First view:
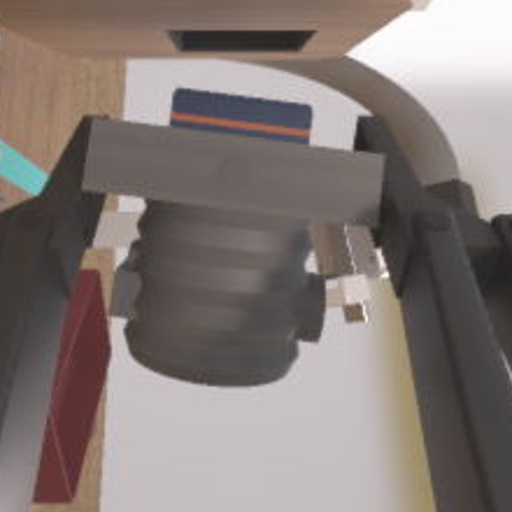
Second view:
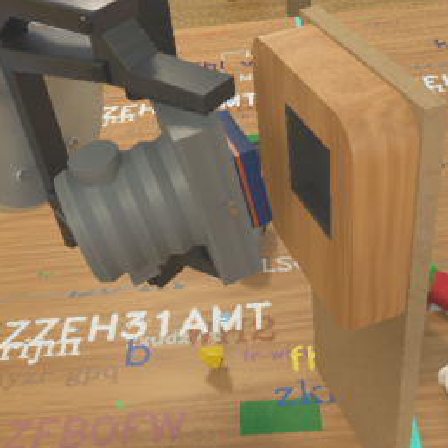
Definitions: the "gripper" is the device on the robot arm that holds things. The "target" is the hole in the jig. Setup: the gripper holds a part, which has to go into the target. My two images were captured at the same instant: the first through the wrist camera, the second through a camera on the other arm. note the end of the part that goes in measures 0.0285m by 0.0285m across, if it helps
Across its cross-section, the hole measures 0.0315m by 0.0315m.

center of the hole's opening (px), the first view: (240, 42)
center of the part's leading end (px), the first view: (242, 100)
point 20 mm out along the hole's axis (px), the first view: (240, 123)
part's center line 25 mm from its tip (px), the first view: (228, 209)
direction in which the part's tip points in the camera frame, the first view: [0.13, -0.99, -0.04]
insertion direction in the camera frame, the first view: [0.00, -1.00, -0.06]
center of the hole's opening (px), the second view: (308, 171)
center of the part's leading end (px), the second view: (250, 164)
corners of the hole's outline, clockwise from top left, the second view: (286, 105), (328, 152), (330, 238), (291, 187)
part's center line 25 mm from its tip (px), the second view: (178, 192)
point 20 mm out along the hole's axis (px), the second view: (249, 188)
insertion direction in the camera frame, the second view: [0.94, -0.29, 0.19]
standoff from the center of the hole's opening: 15 mm
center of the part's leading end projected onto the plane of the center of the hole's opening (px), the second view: (292, 151)
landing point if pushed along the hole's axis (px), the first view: (243, 33)
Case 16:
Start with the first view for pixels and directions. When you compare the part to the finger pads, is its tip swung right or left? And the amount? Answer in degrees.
7 deg right
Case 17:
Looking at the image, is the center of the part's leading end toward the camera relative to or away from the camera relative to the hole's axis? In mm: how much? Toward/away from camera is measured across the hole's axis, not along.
12 mm toward
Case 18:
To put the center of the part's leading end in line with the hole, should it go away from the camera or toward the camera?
away
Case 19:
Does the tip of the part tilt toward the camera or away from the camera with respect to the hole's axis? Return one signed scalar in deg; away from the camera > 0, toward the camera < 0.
1
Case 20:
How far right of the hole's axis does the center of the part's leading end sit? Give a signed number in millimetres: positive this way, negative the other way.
1
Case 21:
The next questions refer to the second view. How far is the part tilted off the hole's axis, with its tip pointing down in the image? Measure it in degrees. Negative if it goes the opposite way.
-6
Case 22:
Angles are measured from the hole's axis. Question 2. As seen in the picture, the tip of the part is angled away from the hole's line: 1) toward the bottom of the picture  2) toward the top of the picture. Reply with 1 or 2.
2
